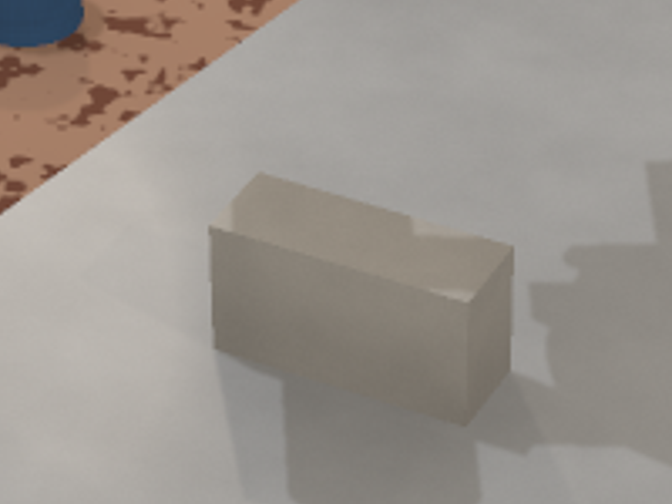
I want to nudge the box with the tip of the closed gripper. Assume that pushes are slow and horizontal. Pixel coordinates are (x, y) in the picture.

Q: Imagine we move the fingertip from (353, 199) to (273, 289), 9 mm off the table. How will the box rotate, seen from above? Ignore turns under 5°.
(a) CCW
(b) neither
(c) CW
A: a
